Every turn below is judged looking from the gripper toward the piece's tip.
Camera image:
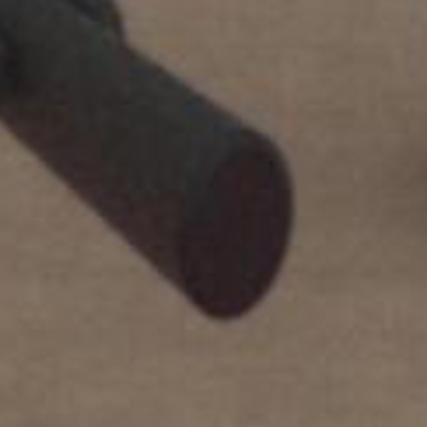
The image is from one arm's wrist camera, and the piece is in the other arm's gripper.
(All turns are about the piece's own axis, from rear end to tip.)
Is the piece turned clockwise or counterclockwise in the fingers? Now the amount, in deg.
14° counterclockwise
